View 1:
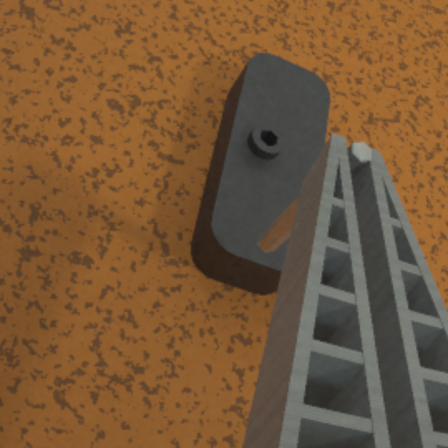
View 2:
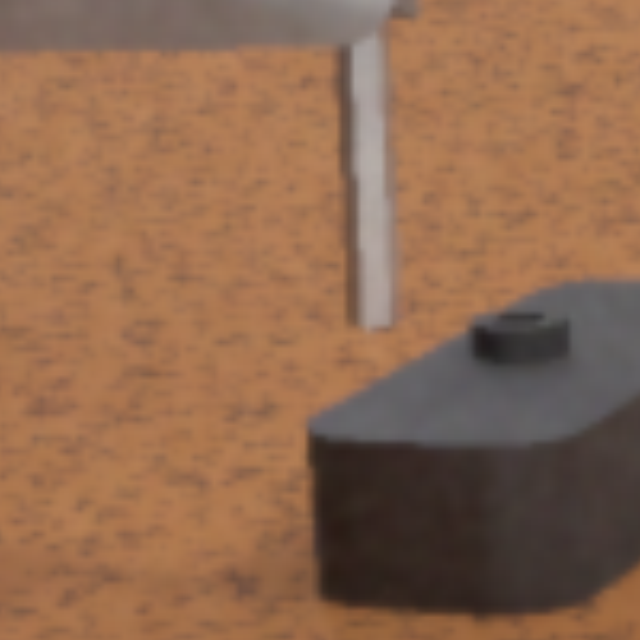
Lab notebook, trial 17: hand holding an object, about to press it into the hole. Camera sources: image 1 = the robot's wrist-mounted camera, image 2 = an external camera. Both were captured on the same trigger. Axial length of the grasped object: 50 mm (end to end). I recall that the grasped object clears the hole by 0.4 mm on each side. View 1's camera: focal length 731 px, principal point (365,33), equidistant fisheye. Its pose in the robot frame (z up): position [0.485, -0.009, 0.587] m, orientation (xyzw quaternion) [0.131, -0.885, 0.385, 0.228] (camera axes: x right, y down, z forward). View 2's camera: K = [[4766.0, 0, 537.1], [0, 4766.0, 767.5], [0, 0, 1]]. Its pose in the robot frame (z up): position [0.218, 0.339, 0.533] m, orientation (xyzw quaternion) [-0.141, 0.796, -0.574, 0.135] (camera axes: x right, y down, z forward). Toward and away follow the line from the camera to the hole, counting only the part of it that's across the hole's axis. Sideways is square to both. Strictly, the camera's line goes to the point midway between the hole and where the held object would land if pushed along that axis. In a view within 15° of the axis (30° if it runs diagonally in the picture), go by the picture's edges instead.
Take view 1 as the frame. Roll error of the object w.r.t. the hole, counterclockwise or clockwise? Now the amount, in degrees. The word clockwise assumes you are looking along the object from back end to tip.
Hard to tell from this view: somewhere between 5 degrees clockwise and 24 degrees counterclockwise. I'd look again from closer, or from another side.

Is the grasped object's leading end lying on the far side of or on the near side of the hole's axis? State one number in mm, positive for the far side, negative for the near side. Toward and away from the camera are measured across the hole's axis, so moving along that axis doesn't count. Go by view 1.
-38.2

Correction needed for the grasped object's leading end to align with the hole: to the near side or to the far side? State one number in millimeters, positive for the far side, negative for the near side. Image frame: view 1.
+38.2

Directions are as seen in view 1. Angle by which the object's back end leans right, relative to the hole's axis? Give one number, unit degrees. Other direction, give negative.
+1

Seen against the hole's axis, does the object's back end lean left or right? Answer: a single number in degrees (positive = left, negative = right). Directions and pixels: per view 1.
-1
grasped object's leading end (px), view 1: (265,243)
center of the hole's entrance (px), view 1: (268,137)
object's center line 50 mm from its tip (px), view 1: (362,151)
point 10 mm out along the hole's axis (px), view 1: (282,120)
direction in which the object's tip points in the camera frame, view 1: [-0.52, 0.61, 0.59]
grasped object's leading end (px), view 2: (374,325)
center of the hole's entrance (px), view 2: (519,318)
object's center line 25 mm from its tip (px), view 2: (365,91)
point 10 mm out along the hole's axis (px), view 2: (514,232)
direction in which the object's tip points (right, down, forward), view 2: [0.03, 0.95, 0.31]
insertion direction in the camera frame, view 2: [0.05, 0.95, 0.31]
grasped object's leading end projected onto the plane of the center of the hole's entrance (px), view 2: (379,407)
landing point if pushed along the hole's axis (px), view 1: (252,256)

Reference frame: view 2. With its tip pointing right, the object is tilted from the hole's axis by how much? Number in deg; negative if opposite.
-1
